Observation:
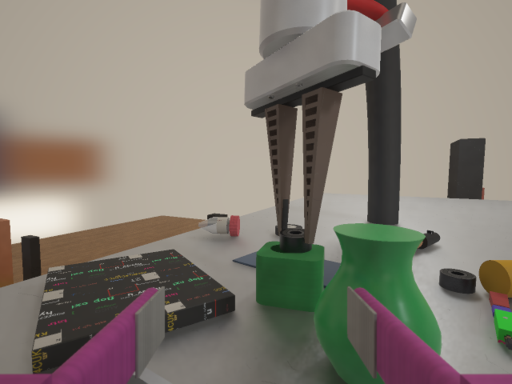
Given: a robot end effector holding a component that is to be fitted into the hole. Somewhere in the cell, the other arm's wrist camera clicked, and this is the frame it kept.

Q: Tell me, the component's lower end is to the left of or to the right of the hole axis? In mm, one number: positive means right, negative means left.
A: 7
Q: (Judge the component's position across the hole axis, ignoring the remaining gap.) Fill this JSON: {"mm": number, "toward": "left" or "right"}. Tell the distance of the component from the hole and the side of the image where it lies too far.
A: {"mm": 7, "toward": "right"}
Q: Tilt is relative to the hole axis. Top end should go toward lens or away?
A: away
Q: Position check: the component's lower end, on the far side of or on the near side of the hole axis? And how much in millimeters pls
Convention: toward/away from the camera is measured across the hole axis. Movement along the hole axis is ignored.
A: Can't tell exactly from this view: somewhere between 7 mm to the near side and 6 mm to the far side. A closer look or another angle would help.
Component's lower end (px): (295, 247)
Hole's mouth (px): (286, 248)
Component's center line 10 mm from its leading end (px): (295, 235)
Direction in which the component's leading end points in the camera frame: [0.02, 0.99, 0.16]
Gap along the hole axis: 1 mm
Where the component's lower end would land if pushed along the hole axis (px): (295, 248)
